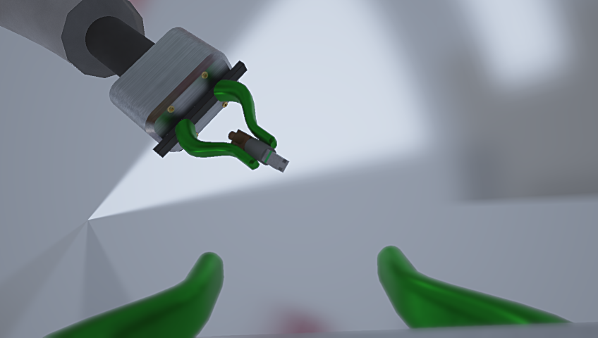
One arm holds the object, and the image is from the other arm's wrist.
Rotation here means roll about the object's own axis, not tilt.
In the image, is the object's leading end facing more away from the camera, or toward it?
Toward

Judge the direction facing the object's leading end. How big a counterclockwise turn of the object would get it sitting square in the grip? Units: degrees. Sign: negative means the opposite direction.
-17
